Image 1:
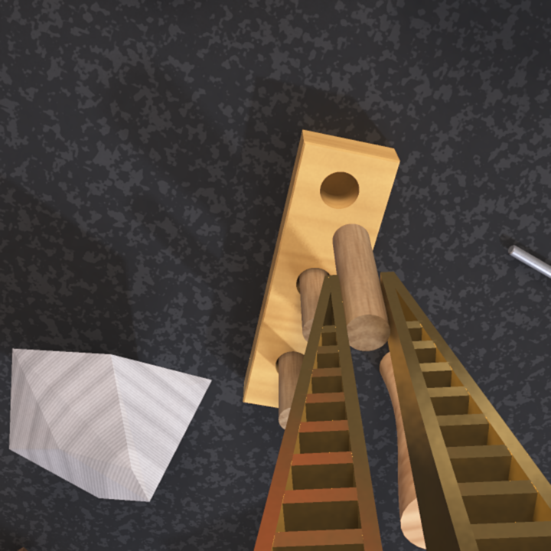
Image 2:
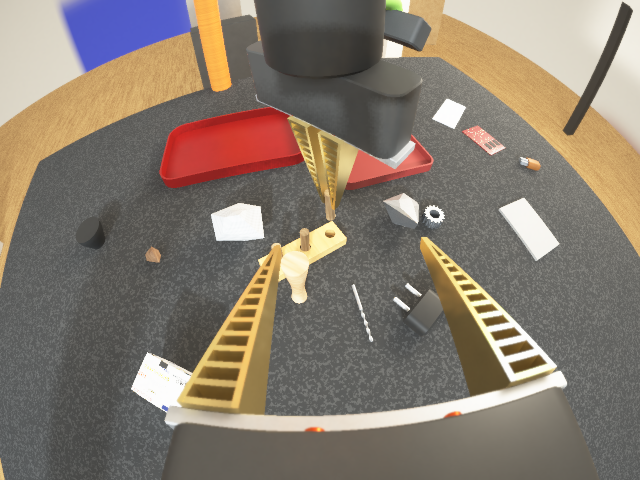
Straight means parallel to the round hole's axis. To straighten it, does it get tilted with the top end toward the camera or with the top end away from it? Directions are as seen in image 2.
Top away
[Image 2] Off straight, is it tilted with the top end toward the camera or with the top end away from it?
Top toward
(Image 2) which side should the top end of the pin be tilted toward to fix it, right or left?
right
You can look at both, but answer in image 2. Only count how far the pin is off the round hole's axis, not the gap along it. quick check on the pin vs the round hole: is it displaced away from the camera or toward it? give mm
toward the camera, 1.1 mm
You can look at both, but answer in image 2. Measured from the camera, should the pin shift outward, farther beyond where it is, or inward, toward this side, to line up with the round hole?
Outward
